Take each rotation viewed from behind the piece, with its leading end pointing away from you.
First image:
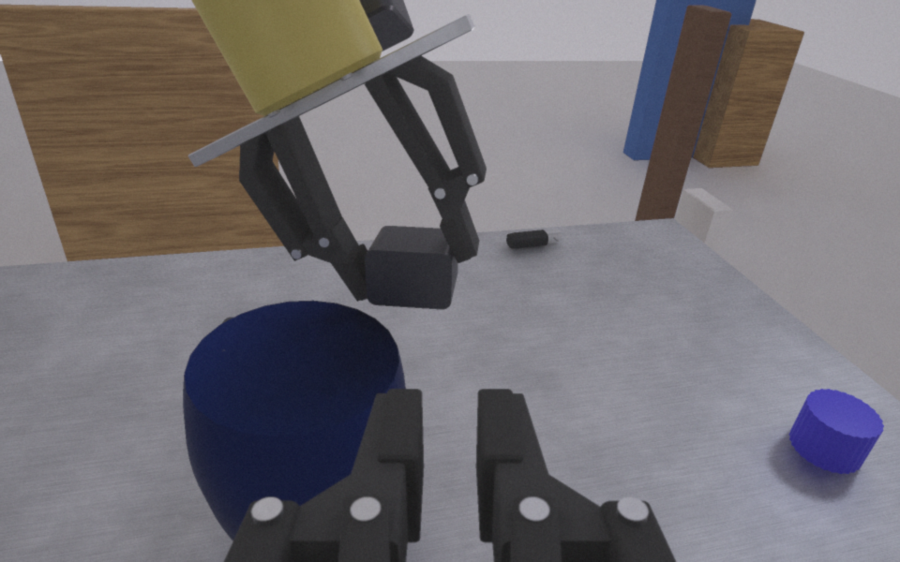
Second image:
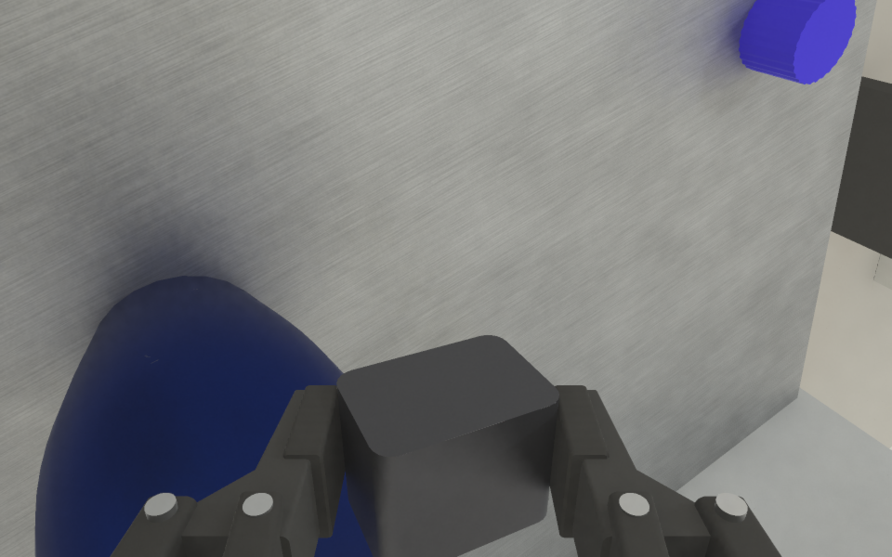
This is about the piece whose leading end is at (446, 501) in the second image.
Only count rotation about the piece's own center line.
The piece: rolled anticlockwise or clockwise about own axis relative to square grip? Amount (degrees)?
Anticlockwise, 26°
